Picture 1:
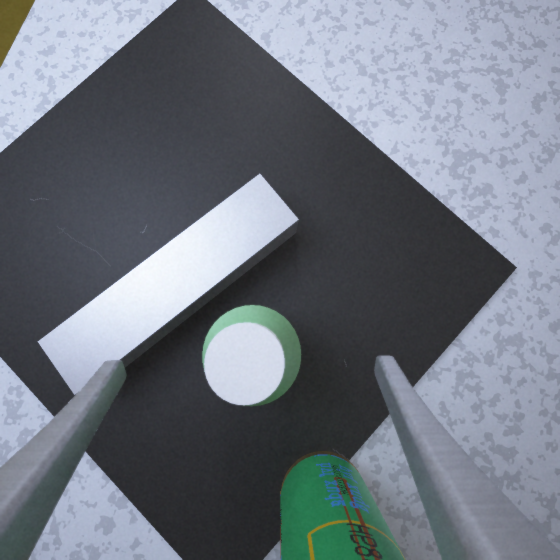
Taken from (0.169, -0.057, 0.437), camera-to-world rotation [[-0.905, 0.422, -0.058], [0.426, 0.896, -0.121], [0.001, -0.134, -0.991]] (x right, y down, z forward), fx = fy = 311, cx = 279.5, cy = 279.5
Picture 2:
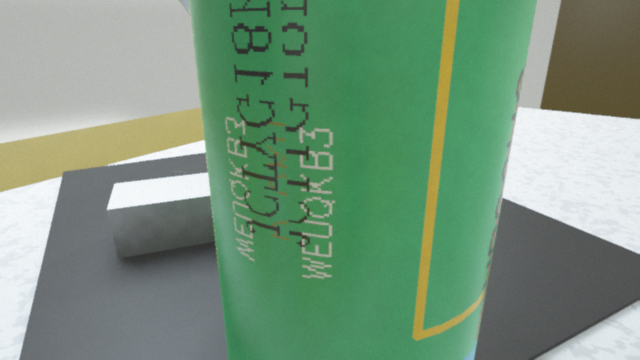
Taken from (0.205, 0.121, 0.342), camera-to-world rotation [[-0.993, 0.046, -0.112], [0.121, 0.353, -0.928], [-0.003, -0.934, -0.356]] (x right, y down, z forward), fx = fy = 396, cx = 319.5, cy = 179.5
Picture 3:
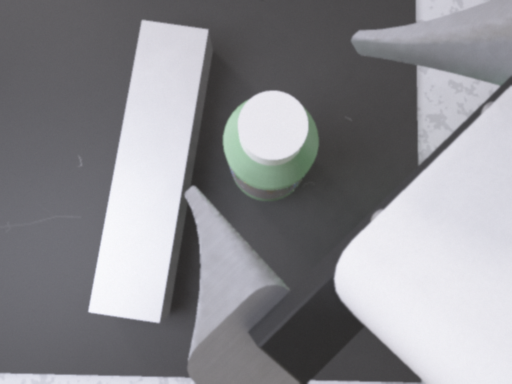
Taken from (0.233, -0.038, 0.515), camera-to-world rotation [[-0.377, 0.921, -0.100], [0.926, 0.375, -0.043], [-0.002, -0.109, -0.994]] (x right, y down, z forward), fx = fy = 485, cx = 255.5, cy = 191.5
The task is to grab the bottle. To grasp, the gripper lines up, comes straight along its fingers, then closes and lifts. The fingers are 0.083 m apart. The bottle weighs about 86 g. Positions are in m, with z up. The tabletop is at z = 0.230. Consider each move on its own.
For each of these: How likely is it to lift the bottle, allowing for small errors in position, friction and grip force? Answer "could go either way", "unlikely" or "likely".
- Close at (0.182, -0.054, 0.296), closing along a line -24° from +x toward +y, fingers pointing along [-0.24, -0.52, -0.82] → likely
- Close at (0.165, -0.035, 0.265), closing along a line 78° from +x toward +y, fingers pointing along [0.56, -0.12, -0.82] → unlikely
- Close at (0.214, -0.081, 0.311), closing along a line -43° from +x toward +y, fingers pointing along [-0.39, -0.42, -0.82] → unlikely
